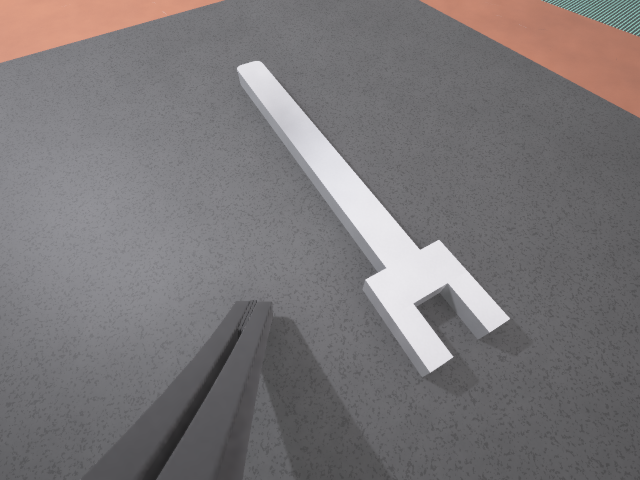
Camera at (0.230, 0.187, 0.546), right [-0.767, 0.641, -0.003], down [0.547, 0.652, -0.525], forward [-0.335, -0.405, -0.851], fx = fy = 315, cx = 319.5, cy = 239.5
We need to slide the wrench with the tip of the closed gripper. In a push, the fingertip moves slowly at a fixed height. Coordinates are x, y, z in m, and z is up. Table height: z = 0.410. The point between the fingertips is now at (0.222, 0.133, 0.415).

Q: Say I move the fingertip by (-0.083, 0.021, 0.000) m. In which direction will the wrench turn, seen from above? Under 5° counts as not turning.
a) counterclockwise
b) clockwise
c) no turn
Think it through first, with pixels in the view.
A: The push goes from (254, 308) to (420, 235).
In the view, it goes mostly right.
The center of mass is at (335, 181).
The push's line passes below the center of mass.
Pushing right, below the center of mass, turns it counterclockwise.
Answer: a

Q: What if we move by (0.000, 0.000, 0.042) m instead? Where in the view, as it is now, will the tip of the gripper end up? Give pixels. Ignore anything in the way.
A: (231, 262)

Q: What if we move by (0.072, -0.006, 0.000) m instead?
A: (79, 417)
